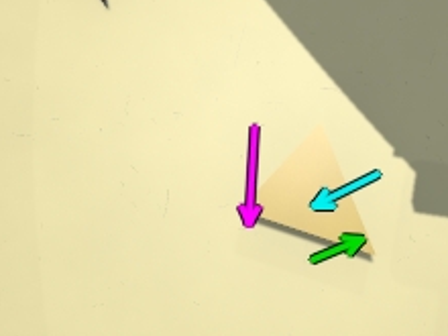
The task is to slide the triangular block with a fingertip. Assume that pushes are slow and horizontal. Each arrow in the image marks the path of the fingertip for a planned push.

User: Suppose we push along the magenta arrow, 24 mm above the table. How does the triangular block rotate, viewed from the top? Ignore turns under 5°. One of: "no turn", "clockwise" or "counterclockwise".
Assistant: counterclockwise
